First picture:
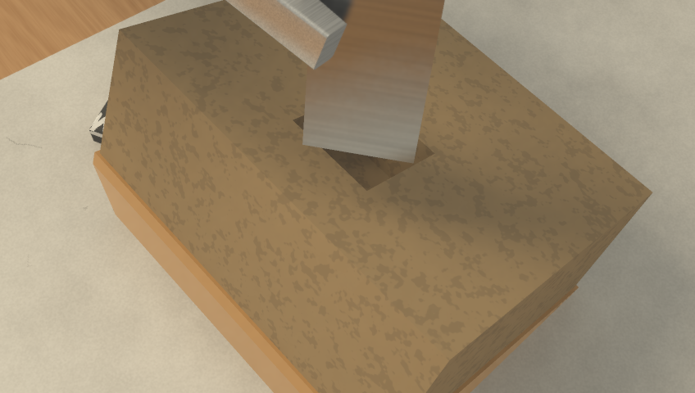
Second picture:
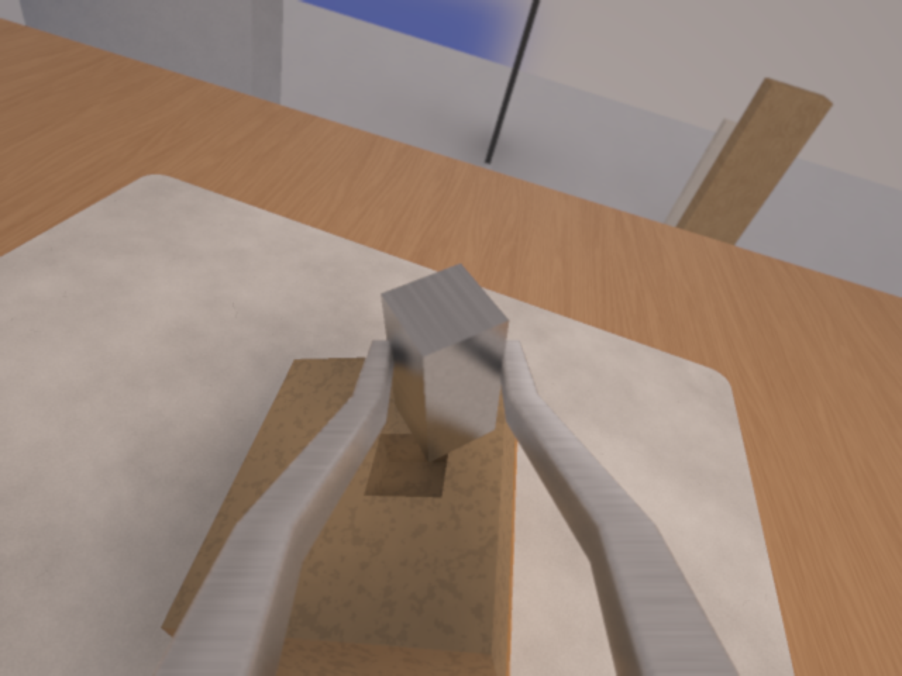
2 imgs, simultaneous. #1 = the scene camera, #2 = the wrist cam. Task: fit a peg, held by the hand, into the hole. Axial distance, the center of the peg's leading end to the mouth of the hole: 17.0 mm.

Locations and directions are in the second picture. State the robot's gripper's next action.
Swing the peg's back end 6° to the left and 12° away from the viewer, pivoting on its tip. Roll it 36° clockwise, as seen from its back end. Move the peg 14.8 mm to the left. Then guide it straight in.
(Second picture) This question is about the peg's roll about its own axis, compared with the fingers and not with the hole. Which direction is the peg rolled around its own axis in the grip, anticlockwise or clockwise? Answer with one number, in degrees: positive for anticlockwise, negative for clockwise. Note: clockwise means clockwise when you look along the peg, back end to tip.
+29
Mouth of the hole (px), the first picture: (365, 137)
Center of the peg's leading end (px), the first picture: (365, 117)
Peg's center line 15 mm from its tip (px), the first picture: (372, 62)
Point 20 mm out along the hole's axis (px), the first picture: (393, 74)
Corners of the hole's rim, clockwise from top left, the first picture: (292, 120), (363, 89), (434, 153), (366, 190)
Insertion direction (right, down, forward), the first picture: [-0.31, 0.66, 0.68]
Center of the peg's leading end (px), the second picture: (444, 417)
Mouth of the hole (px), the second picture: (409, 463)
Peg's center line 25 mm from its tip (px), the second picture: (443, 370)
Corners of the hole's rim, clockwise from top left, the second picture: (380, 433), (451, 433), (441, 497), (363, 495)
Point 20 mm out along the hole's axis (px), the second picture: (397, 424)
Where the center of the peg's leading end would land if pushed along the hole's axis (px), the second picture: (451, 450)
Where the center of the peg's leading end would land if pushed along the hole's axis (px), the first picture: (342, 171)
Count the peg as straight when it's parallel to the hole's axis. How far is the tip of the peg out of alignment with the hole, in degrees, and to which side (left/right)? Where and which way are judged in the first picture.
13 degrees, right
